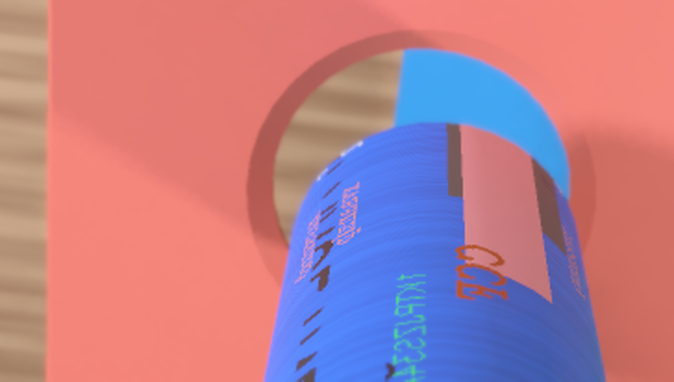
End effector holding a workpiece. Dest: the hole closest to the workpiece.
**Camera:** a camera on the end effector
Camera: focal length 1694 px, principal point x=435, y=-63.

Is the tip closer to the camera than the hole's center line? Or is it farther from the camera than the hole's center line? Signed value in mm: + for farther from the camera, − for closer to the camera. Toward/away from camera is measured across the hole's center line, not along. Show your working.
Tip at x=435, y=255, hole at x=421, y=196
Gap along the axis ≈ 10.3 mm
Pushed straight in, it lands at x=435, y=199
Its miss has a component of 2.5 px farther from the camera
Scale that way ≈ 11.85 px/mm
Offset = 2.5 / 11.85 = 0.2 mm
Final answer: +0.2
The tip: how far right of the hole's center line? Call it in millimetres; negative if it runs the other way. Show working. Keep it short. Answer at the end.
Tip at x=435, y=255, hole at x=421, y=196
Gap along the axis ≈ 10.3 mm
Pushed straight in, it lands at x=435, y=199
Its miss has a component of 13.9 px right
Scale that way ≈ 12.72 px/mm
Offset = 13.9 / 12.72 = 1.1 mm
Final answer: +1.1
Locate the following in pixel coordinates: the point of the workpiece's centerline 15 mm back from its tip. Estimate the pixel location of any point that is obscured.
x=435, y=356
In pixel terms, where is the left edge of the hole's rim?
x=271, y=195
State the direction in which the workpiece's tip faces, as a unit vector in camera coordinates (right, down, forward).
[0.00, -0.25, 0.97]
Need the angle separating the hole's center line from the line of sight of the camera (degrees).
23°
